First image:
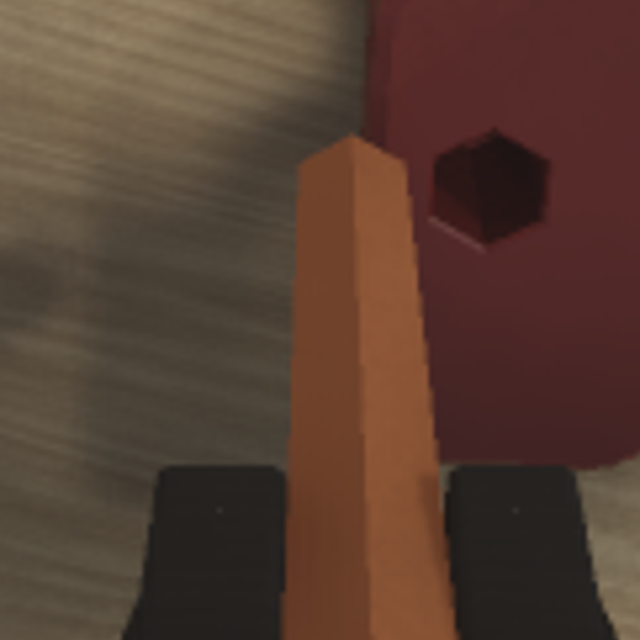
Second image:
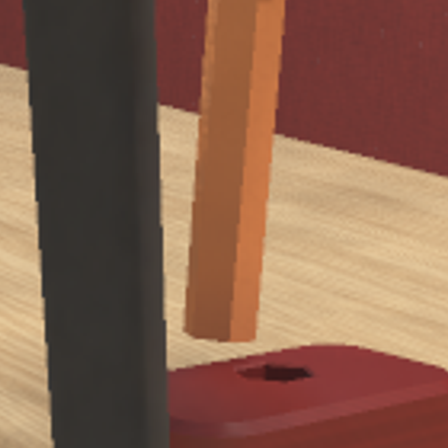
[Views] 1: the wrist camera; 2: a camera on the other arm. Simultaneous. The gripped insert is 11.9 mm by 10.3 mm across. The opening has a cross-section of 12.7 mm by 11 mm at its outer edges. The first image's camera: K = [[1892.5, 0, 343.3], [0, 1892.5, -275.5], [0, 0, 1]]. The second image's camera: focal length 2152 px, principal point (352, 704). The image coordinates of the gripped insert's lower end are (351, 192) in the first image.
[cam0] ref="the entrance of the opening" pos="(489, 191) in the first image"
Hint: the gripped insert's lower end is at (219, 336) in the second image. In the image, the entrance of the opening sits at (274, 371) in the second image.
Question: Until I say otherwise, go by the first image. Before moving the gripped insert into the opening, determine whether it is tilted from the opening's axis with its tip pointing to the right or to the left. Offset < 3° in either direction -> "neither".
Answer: neither

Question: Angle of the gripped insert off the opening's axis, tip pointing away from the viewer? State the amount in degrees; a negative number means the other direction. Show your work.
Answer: Tip at (351, 192)
50 mm back along its center line: (362, 479)
If it were straight, that would be at (356, 535)
The difference has a component of 54.3 px toward the viewer
At about 12.21 px/mm, that's 54.3 / 12.21 = 4.4 mm
Its tail end leans asin(4.4 / 50) = 5° that way, so its tip points away from the viewer
=> 5

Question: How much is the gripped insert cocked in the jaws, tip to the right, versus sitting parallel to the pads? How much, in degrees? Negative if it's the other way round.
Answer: -1

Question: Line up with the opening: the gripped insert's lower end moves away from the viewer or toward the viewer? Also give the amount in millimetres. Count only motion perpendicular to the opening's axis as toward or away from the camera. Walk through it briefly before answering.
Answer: The first image: tip at (351, 192), opening at (489, 191)
The second image: tip at (219, 336), opening at (274, 371)
Let g be the gap along the axis, d the offset away from the first image's camera, and s the offset to the right in the first image
s ≈ -13.4 mm
In the first image it looks -1.8 mm out along the axis: 0.48 g + 0.88 d + 0.06 s = -1.8
In the second image it looks 5.2 mm out along the axis: 0.97 g - 0.18 d - 0.14 s = 5.2
Solving: g = 2.9 mm, d = -2.7 mm
=> 2.7 mm away

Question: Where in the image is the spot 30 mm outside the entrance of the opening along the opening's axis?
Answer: (517, 367)

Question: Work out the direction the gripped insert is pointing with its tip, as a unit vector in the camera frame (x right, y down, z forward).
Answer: [-0.01, -0.16, 0.99]

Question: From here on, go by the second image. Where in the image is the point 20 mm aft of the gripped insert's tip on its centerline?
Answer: (229, 207)

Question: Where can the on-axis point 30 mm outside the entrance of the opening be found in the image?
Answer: (279, 172)

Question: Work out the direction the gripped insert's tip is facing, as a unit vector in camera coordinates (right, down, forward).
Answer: [-0.10, 0.94, 0.31]

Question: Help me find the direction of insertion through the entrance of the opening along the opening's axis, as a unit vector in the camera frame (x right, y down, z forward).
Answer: [-0.04, 0.93, 0.37]

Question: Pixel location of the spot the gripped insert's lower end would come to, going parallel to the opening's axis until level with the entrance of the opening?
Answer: (219, 354)

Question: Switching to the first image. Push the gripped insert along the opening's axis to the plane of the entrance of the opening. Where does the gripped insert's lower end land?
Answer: (351, 178)

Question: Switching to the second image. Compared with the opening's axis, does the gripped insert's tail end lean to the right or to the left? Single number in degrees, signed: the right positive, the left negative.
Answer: 4

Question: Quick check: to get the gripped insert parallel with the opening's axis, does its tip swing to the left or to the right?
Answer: right

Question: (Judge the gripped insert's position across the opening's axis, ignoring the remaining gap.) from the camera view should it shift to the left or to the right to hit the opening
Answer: to the right

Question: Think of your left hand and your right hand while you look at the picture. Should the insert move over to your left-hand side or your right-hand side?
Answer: It should move over to the right-hand side.
